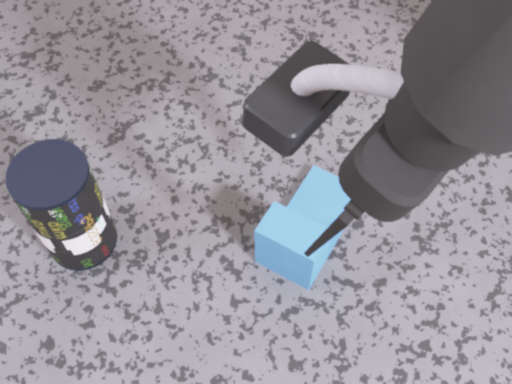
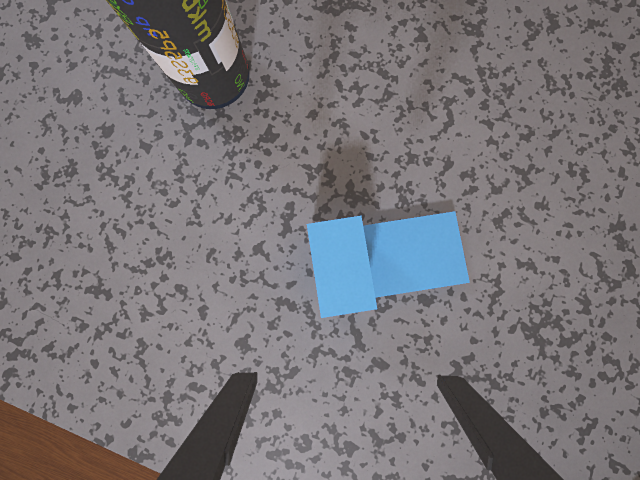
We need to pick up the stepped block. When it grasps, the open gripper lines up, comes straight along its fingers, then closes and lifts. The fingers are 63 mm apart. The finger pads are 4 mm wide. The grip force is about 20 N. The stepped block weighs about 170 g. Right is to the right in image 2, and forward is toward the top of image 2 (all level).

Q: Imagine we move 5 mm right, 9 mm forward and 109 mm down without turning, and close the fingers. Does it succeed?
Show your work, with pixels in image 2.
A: Open fingertips: (297, 307) and (383, 309)
Their height above the table: 28 mm
Way in: clear.
The fingers overlap it by 9 mm from their tips.
They meet a corner or a slope.
That's too steep for friction to hold.
Answer: No
